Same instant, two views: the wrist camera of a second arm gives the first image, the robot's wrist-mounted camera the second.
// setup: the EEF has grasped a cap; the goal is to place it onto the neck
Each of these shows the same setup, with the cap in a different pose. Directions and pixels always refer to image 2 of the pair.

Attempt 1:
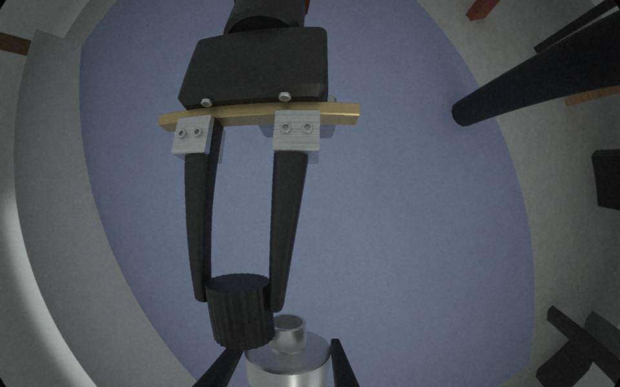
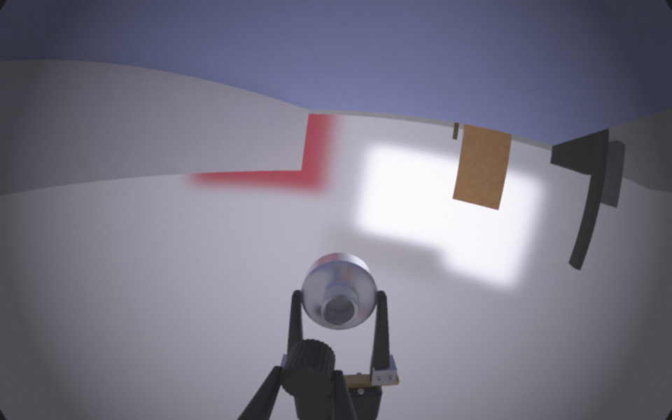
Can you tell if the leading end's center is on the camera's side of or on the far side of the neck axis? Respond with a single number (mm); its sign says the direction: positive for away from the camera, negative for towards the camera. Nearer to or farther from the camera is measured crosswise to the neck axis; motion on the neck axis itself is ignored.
+29.0
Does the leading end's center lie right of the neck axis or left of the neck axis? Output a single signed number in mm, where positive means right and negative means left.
-13.3
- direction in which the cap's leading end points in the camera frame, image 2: [0.07, -0.06, 1.00]

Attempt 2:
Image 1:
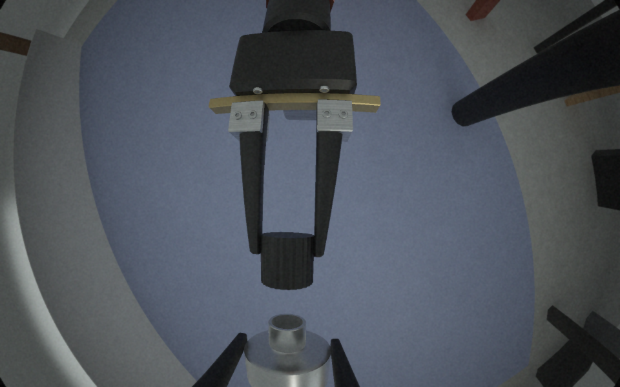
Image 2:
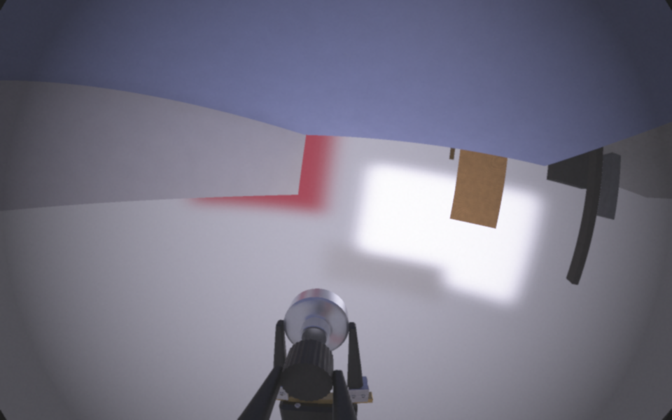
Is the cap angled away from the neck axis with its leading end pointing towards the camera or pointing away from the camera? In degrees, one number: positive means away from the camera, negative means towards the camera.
0
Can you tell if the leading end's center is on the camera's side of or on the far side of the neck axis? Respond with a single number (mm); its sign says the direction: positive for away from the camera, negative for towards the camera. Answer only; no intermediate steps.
0.0
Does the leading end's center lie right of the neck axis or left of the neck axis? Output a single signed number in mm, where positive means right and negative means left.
0.0
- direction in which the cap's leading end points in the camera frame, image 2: [0.00, 0.02, 1.00]

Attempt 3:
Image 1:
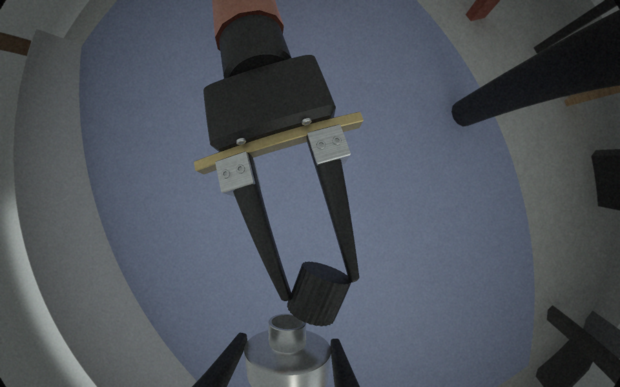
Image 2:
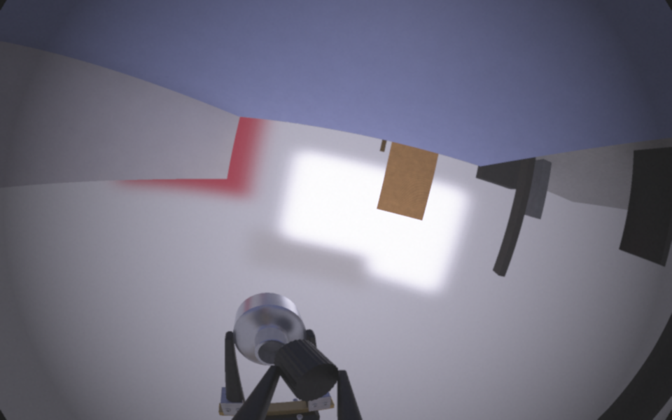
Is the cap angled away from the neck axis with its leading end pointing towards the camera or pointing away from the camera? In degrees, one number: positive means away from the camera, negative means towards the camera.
-5
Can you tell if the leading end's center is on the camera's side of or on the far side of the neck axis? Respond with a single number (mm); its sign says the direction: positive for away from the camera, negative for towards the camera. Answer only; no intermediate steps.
+1.1
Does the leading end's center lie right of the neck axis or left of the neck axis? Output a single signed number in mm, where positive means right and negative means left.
+12.5
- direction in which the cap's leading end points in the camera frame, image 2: [-0.58, -0.10, 0.81]

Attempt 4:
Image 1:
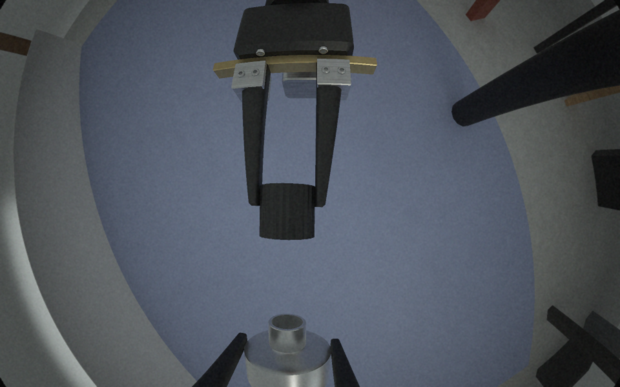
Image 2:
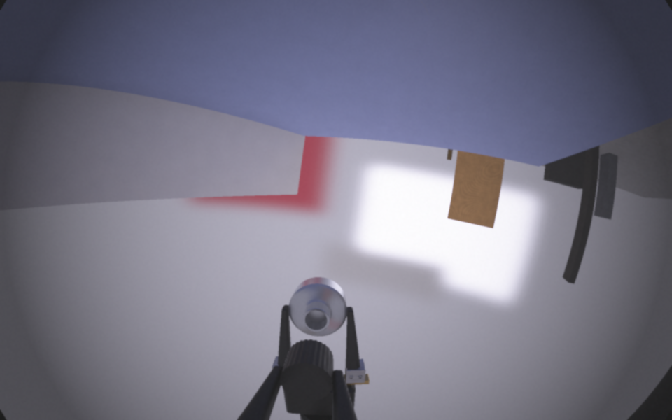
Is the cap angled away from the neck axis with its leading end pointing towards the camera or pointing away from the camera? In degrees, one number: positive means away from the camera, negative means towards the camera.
0
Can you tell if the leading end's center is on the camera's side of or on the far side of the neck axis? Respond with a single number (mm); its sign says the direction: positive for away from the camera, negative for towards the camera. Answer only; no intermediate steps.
+3.1
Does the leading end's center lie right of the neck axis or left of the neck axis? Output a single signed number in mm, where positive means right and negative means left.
+0.5
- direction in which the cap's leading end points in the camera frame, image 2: [0.00, 0.02, 1.00]

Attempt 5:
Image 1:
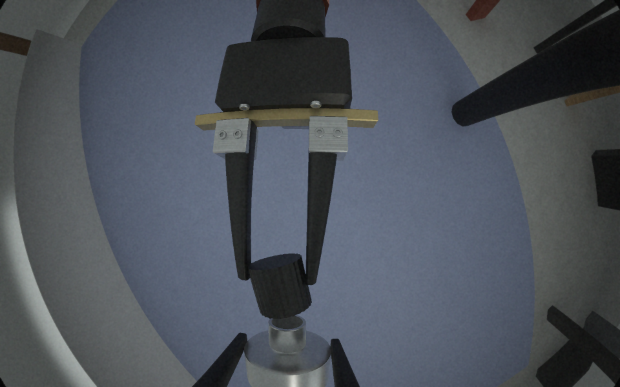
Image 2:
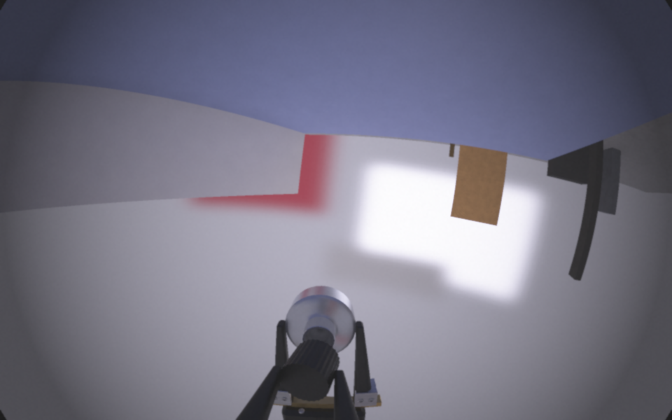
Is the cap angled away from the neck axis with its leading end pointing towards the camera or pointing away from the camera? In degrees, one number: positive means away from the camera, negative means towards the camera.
-4
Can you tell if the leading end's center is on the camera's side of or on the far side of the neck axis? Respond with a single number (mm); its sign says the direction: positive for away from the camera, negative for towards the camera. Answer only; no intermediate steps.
+5.4
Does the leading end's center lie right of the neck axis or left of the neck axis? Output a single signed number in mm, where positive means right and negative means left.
+0.8
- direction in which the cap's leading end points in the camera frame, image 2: [0.22, -0.02, 0.97]

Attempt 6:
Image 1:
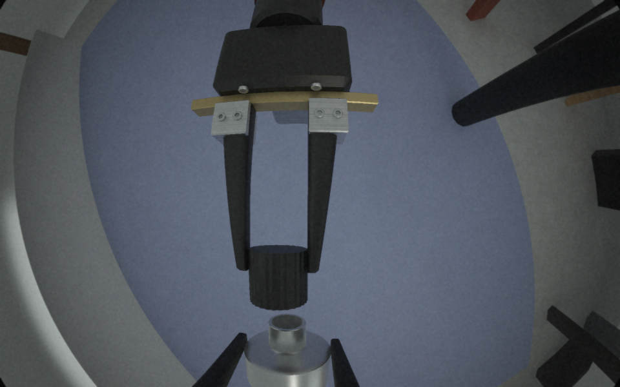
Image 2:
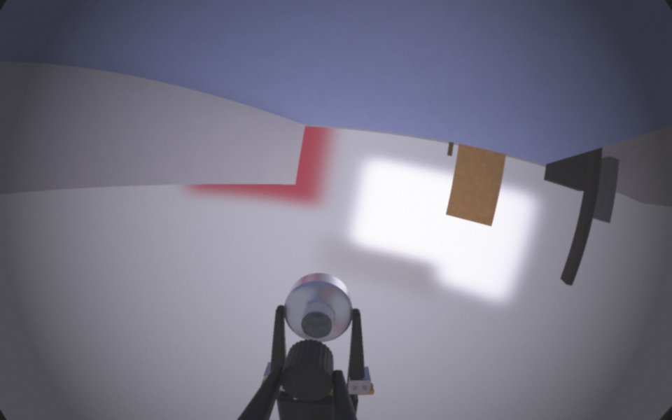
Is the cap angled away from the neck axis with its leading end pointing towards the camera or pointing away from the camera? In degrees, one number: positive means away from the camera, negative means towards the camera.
+2
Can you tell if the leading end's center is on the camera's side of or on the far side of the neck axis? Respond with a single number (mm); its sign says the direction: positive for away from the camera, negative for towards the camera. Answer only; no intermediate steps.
+13.1
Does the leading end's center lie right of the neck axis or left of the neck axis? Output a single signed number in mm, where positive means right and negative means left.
-1.1
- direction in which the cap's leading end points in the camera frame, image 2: [0.00, 0.02, 1.00]
